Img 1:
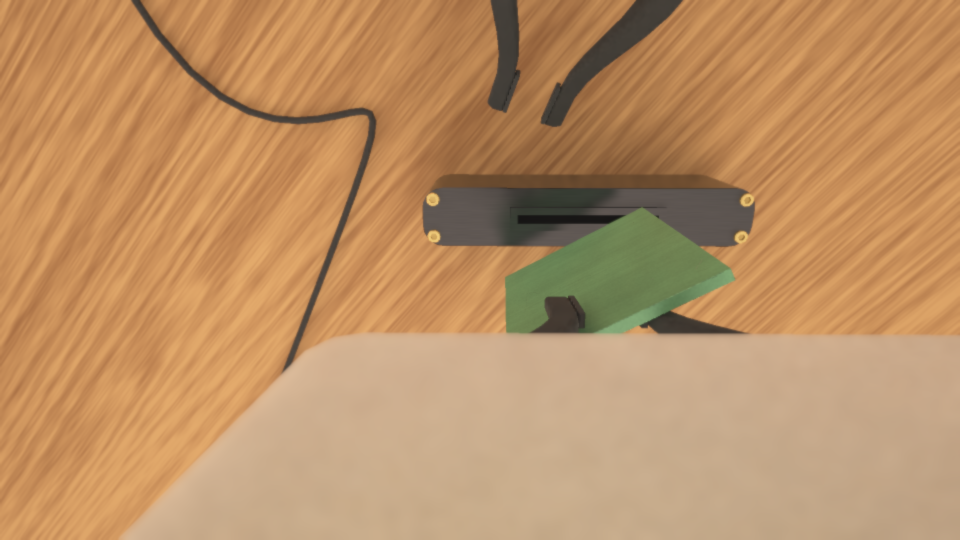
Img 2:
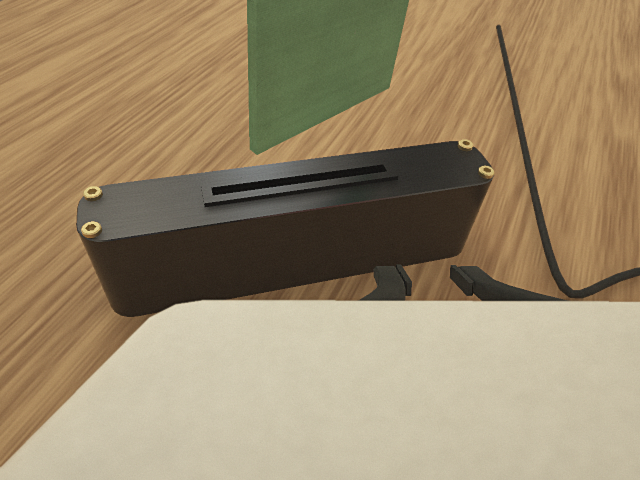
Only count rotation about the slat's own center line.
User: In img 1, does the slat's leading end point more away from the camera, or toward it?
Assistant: away
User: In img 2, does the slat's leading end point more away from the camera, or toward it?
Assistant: away
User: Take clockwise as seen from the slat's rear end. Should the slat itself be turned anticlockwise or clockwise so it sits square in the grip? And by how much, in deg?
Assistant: 29° clockwise
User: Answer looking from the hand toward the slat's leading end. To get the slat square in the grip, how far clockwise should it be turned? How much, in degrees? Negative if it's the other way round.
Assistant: 29
